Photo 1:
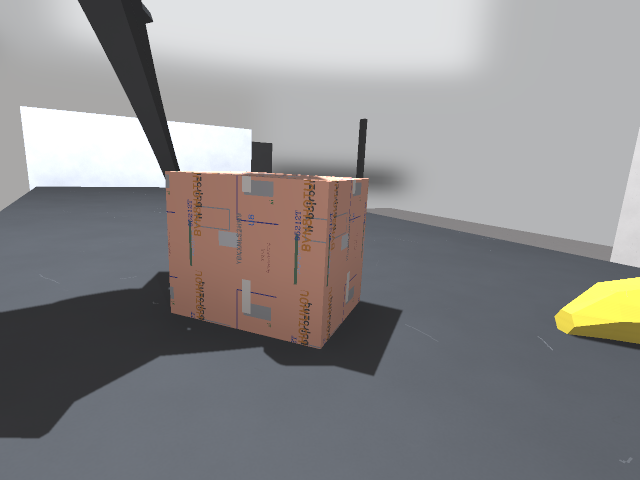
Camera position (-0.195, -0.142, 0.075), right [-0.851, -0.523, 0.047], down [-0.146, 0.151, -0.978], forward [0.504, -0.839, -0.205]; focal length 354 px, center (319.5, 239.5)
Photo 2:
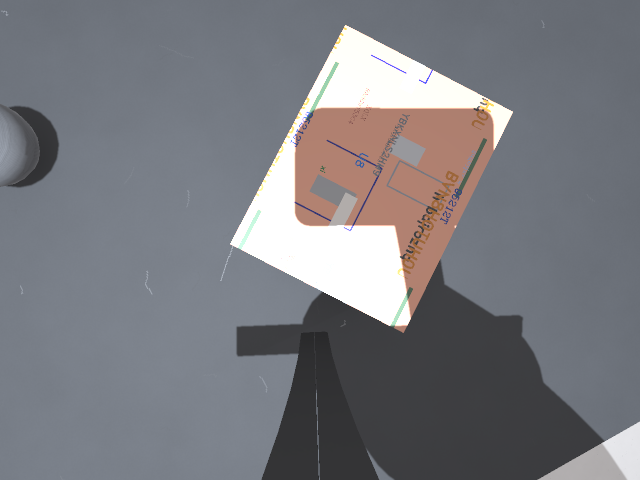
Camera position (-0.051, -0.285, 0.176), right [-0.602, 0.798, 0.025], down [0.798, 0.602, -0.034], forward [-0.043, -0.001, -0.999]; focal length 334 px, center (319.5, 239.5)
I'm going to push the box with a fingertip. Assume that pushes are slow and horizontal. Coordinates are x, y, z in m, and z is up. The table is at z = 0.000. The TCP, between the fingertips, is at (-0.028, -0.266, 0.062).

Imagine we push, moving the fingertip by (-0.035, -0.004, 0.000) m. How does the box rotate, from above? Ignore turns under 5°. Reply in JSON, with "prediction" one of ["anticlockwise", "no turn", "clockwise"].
{"prediction": "anticlockwise"}

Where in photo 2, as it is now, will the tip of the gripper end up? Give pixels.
(367, 248)

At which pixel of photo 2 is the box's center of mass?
(358, 195)
